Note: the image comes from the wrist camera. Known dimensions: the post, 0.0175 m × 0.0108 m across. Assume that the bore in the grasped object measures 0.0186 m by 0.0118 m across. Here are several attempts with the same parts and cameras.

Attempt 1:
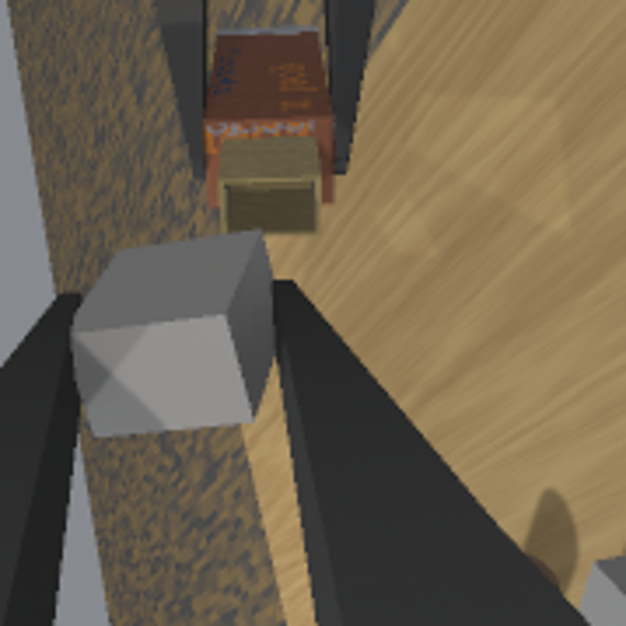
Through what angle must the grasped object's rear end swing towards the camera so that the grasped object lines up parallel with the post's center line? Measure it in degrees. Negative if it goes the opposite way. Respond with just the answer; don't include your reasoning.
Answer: 0.9
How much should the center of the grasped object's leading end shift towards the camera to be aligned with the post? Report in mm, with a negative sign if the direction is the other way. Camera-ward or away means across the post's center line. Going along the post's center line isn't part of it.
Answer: 2.4
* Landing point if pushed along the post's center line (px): (210, 217)
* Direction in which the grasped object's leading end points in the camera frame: [0.21, -0.39, 0.89]

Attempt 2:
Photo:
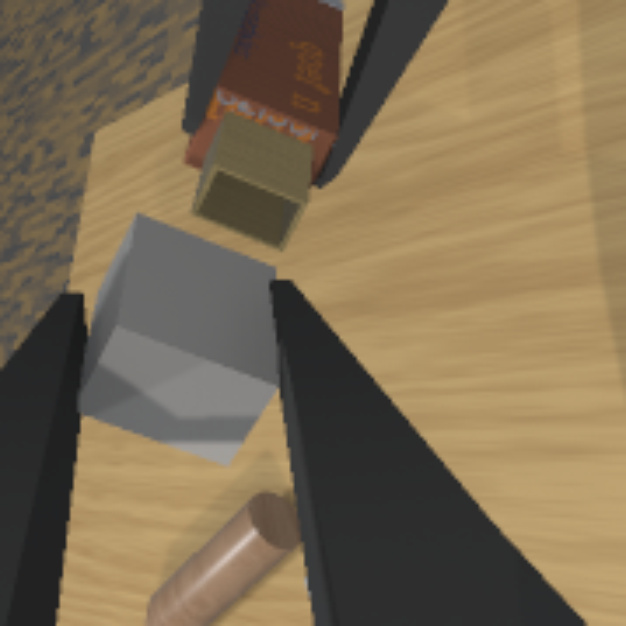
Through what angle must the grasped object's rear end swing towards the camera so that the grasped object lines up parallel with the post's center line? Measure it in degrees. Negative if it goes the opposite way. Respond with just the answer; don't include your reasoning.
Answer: 1.0
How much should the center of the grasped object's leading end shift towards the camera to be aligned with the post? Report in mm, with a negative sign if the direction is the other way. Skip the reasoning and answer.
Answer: -1.3
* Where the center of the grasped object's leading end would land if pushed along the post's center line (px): (207, 193)
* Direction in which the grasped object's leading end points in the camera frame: [0.04, -0.54, 0.84]
